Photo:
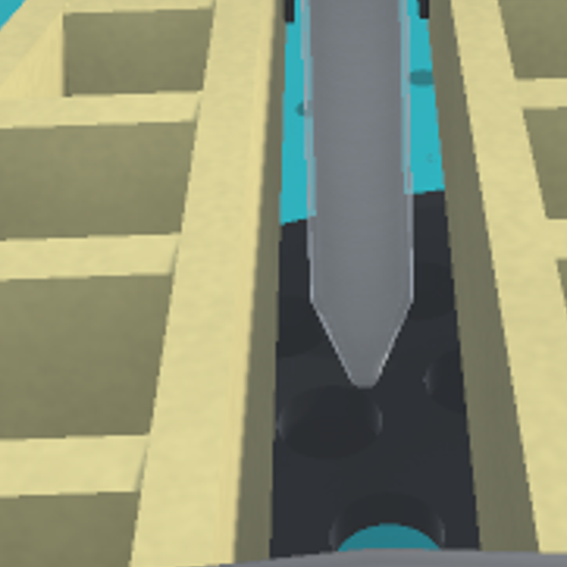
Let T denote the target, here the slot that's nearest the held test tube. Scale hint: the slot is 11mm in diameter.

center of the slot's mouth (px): (329,421)
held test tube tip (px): (364,379)

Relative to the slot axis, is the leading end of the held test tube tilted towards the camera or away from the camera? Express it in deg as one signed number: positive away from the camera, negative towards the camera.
-6.5

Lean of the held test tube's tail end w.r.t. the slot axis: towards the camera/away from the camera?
away

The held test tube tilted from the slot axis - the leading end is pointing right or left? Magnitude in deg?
0.6° left
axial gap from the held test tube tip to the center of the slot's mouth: 6.8 mm
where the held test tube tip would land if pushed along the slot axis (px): (366,434)
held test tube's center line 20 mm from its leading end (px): (359,198)
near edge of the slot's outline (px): (330,459)

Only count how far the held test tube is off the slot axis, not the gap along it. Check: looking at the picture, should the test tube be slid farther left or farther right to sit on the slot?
Farther left

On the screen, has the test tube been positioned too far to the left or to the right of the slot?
It has been positioned too far to the right.
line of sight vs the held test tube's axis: 57.6°

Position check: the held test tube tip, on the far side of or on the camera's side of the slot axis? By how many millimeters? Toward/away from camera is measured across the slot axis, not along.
2.2 mm to the camera's side

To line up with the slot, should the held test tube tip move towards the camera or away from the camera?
away
